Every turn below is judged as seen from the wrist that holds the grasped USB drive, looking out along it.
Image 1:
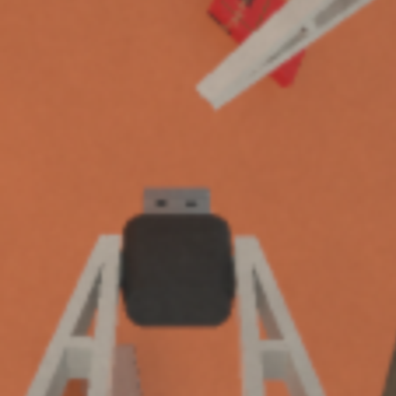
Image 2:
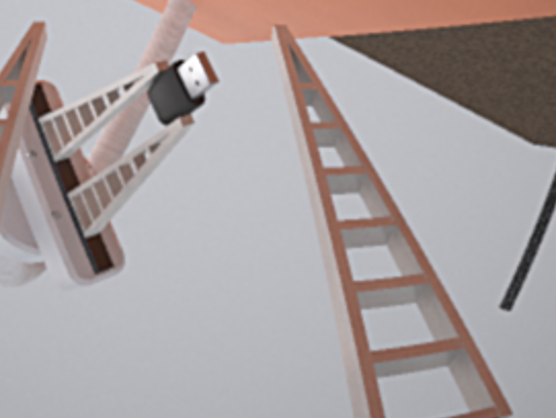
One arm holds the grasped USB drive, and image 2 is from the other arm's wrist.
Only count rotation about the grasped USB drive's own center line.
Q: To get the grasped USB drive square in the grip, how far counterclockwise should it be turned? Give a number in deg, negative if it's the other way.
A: 0
